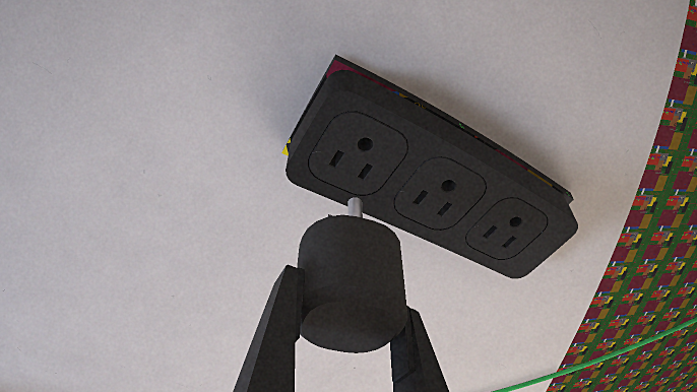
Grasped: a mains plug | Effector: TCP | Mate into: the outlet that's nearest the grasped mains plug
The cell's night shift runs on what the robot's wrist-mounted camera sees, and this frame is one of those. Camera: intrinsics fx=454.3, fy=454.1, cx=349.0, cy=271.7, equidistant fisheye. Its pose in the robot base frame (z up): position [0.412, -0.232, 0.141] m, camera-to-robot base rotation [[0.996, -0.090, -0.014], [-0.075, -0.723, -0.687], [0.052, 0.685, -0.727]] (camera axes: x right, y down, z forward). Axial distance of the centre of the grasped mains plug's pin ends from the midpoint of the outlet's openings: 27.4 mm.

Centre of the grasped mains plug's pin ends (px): x=349, y=214
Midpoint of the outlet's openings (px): x=357, y=156
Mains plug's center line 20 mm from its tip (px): x=349, y=256
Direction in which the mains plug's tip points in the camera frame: [0.00, -0.75, 0.66]
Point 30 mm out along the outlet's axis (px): x=358, y=206
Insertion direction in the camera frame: [0.00, -0.75, 0.66]
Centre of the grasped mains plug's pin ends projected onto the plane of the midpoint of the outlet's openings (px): x=349, y=168
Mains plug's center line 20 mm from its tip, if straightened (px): x=349, y=256
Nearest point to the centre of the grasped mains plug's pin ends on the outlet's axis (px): x=358, y=201
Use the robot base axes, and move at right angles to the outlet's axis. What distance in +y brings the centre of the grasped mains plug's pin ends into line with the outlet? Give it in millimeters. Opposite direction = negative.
5.5
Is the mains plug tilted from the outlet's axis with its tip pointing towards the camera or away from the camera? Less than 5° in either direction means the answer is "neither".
neither
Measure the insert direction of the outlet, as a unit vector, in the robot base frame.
[0.06, 0.09, -0.99]
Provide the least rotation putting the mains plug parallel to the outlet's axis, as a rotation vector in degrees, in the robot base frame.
[0, 0, 0]
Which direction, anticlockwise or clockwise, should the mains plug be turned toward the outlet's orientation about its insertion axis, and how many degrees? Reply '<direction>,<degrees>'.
clockwise,11
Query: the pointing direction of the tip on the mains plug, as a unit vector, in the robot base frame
[0.06, 0.09, -0.99]
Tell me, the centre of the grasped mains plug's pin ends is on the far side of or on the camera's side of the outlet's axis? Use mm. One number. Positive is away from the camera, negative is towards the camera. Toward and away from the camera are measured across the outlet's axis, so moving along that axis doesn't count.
5.7
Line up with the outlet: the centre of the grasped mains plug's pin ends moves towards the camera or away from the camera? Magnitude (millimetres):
5.7 mm towards
